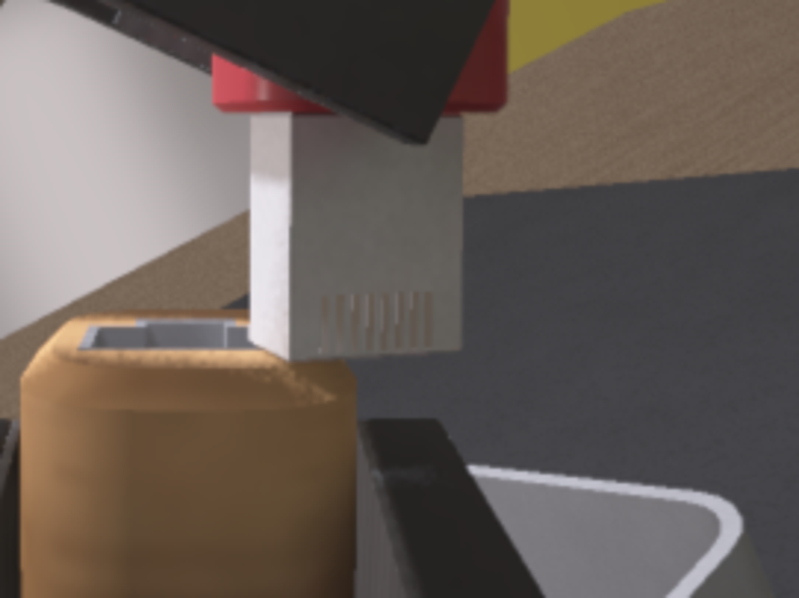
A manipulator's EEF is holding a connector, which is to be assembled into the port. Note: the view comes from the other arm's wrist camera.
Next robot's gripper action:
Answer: Twist the connector 17° clockwise, as seen from its rear end. Move the connector 11 mm left and 4 mm to the far side. Then guide it straight in.

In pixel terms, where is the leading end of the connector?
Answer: (353, 348)

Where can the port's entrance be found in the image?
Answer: (185, 337)

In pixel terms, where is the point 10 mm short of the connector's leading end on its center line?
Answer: (354, 191)

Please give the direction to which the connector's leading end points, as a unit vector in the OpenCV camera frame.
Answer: [0.00, 1.00, 0.04]

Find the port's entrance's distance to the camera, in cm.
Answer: 7.8 cm

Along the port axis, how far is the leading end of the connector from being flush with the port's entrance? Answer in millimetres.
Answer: 0 mm

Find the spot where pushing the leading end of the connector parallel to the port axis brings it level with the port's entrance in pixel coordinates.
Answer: (353, 350)
